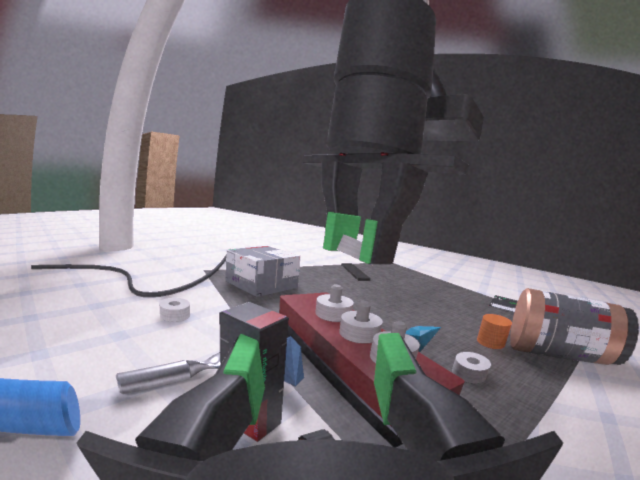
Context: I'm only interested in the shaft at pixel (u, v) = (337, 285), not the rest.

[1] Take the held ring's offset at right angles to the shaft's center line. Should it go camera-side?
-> No.
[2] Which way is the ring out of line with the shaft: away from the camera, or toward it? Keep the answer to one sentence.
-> It is out of line toward the camera.
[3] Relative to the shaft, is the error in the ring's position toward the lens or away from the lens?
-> Toward the lens
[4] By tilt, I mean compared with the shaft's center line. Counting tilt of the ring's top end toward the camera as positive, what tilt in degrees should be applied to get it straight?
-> 11°
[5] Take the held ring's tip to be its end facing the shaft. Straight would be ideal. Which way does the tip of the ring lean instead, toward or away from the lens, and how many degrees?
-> Toward the lens, 11°
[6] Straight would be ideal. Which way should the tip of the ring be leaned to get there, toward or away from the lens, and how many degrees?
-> Away from the lens, 11°
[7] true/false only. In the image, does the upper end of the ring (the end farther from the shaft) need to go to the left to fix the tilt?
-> true
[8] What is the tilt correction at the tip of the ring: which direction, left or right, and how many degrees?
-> Right, 17°
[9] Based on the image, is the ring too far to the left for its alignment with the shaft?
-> No
